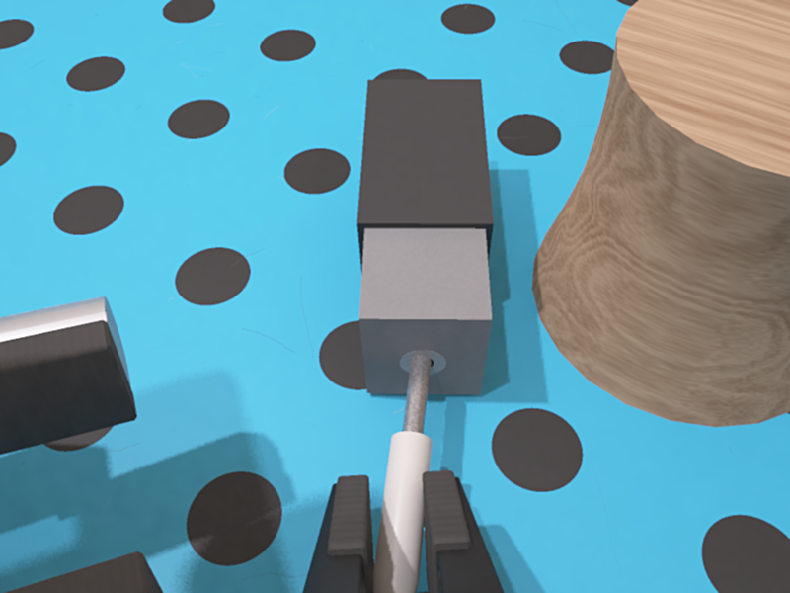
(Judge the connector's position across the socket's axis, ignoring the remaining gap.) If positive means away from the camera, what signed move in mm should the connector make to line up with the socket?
+2 mm
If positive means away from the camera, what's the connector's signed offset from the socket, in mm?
-2 mm
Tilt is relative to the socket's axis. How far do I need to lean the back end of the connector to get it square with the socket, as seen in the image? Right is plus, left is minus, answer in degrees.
6°
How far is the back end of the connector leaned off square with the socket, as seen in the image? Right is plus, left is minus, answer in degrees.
-6°
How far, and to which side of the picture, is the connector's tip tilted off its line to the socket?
6° to the right
